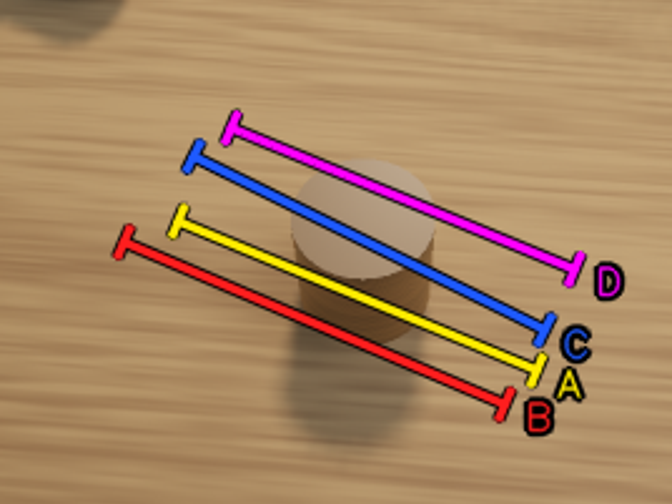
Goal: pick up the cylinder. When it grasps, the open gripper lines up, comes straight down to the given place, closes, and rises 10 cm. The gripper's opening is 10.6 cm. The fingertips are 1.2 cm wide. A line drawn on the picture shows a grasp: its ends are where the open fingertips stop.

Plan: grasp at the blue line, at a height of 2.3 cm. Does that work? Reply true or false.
true
